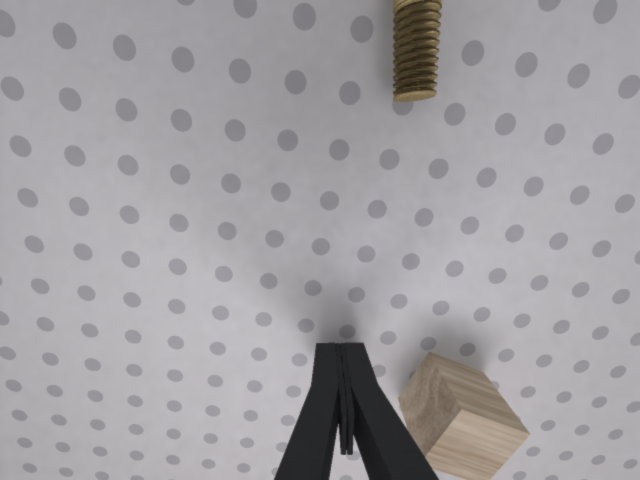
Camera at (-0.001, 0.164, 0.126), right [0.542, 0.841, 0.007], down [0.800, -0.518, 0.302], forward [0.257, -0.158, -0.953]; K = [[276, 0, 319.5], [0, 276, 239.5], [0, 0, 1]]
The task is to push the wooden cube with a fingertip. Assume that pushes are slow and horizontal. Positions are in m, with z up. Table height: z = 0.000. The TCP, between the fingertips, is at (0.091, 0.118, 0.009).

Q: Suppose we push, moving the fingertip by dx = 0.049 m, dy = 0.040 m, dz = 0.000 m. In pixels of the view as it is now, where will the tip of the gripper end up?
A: (449, 388)

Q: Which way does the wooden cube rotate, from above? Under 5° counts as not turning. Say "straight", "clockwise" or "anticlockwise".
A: clockwise

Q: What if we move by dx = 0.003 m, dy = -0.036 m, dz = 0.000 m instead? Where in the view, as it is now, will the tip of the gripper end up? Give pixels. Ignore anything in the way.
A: (286, 393)
